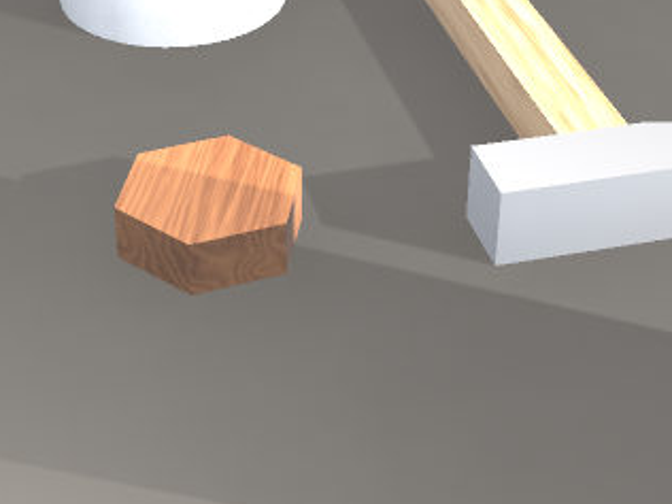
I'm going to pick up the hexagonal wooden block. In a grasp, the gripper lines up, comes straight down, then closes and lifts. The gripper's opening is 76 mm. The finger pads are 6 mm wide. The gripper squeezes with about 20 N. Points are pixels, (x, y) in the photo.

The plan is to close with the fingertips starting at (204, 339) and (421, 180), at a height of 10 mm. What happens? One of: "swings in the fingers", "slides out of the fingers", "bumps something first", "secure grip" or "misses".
misses
